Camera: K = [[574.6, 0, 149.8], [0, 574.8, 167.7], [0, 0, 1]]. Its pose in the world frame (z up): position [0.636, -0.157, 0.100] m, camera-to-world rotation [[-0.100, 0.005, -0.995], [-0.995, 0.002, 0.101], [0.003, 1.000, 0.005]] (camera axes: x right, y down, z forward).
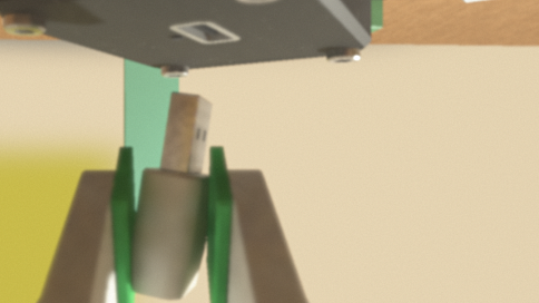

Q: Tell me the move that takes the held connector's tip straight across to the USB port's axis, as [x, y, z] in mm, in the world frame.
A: [-2.4, -2.1, 0.0]
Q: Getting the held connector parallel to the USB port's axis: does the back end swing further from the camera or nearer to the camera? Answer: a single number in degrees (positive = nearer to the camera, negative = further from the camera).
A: 1
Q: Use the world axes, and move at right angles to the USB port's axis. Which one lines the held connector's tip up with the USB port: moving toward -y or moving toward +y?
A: -y
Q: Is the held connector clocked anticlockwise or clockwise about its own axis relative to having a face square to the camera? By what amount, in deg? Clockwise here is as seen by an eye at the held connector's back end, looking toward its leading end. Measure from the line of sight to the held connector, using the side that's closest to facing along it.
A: Anticlockwise, 12°
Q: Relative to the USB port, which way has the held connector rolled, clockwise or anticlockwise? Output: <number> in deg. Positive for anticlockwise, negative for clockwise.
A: -14
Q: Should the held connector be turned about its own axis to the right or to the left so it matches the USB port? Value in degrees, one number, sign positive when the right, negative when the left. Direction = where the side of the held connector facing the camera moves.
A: -14
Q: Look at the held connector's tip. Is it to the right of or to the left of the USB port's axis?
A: Left
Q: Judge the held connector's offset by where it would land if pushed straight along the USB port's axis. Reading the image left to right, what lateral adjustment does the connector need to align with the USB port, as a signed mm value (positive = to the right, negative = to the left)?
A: +2.2 mm
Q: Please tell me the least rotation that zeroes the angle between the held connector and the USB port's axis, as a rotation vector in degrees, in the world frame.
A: [9, 1, 0]
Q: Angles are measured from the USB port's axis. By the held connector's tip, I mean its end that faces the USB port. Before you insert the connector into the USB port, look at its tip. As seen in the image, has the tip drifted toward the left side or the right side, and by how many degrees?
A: The right side, 9 degrees
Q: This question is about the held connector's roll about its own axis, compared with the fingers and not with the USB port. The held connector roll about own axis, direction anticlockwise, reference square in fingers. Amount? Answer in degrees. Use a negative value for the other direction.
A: 14
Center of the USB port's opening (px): (206, 33)
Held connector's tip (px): (193, 97)
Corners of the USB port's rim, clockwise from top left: (175, 27), (204, 23), (234, 38), (207, 41)
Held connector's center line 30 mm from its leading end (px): (164, 281)
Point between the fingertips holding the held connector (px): (171, 206)
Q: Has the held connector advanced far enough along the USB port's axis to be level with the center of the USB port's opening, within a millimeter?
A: No
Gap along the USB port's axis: 10.8 mm
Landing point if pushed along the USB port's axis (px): (193, 30)
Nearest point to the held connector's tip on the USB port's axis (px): (206, 99)
